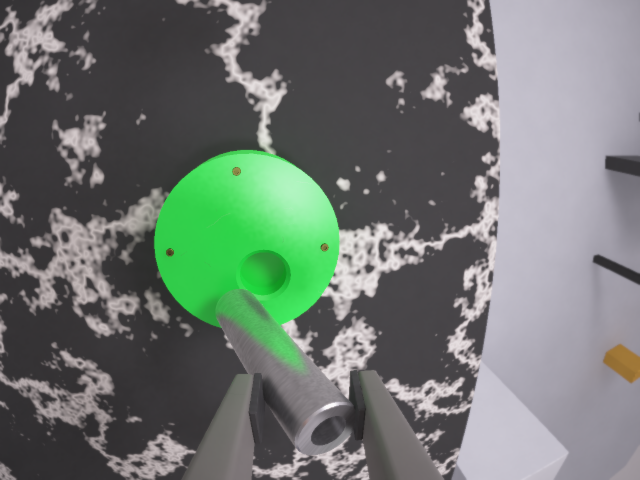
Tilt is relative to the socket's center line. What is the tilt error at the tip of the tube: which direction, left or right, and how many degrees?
Left, 18°
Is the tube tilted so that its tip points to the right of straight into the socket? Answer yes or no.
no
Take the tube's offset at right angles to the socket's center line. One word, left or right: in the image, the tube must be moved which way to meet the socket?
right
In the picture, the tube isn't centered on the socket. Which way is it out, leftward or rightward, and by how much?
Leftward, 13.9 mm
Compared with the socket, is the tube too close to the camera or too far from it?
Too far
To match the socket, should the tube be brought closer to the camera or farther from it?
Closer
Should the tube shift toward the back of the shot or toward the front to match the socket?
Toward the front
